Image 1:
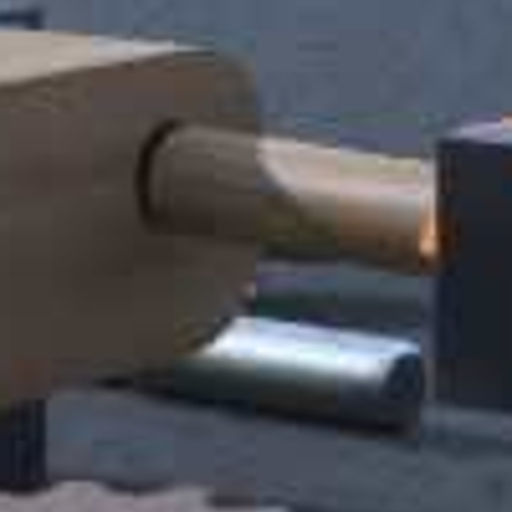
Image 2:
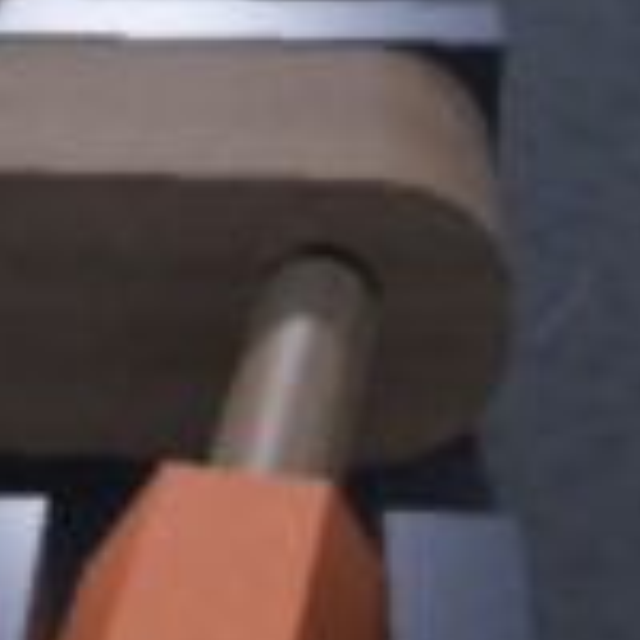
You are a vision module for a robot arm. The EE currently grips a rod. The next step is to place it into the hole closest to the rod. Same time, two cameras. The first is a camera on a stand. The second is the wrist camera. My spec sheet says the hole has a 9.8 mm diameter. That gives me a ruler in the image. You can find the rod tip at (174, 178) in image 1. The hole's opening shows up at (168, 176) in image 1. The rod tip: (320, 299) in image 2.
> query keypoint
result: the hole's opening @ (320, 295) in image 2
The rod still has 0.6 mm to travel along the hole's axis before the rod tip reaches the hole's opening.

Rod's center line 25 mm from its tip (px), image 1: (386, 214)
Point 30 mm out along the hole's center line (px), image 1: (454, 211)
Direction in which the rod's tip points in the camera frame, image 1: [-0.75, -0.21, 0.63]
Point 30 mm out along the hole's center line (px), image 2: (324, 511)
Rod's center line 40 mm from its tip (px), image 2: (240, 603)
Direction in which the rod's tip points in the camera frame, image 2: [0.21, -0.46, 0.86]
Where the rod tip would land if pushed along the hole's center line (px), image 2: (320, 295)
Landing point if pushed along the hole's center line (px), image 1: (168, 177)

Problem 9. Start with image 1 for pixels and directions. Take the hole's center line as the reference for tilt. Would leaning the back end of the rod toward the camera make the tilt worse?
Yes

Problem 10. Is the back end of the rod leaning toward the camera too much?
Yes
